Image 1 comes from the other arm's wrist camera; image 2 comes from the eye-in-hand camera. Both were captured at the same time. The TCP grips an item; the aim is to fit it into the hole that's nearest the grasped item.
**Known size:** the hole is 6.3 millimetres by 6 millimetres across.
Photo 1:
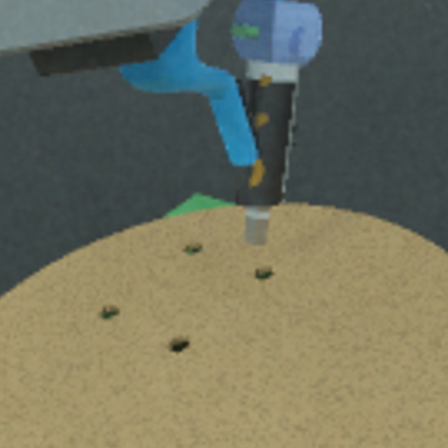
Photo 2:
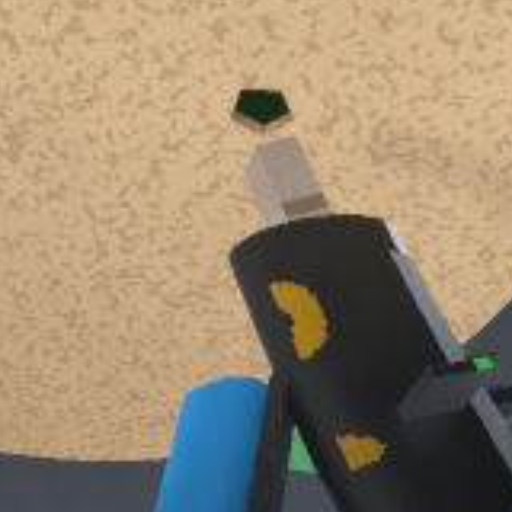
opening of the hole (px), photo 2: (261, 111)

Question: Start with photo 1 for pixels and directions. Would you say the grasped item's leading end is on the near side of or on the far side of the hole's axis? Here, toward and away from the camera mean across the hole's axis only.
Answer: far side

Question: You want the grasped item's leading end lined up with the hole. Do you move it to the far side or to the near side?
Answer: near side

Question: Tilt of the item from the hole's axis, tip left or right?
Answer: left

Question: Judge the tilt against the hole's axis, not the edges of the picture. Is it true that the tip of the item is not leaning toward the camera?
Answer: No

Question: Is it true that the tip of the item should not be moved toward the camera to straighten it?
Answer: Yes
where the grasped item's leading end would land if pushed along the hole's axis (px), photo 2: (278, 99)
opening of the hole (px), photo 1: (264, 273)
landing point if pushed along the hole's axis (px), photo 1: (260, 269)
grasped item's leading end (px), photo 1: (255, 242)

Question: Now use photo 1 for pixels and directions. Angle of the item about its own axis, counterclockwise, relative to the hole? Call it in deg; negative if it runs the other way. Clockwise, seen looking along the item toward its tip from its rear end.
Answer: -1
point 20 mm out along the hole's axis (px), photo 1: (250, 207)
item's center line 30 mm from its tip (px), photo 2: (409, 440)
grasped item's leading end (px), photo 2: (275, 157)
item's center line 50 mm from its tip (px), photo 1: (277, 31)
